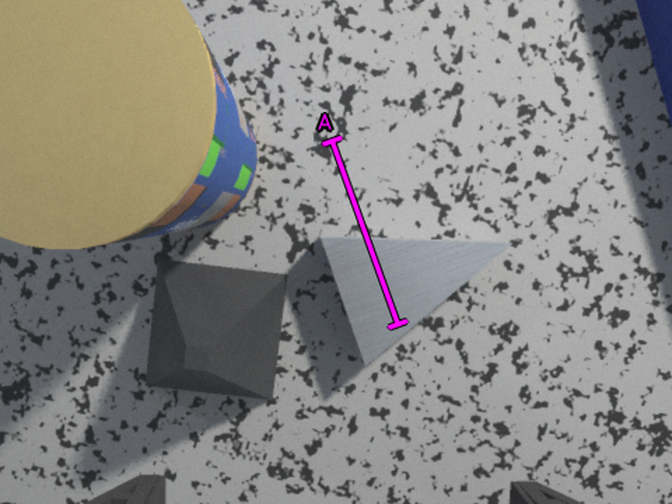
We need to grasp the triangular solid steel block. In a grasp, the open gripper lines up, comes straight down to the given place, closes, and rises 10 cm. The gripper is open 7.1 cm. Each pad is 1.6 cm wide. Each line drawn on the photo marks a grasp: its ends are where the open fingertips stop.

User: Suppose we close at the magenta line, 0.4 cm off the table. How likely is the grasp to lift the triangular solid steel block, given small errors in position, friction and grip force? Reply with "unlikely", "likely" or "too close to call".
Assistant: unlikely
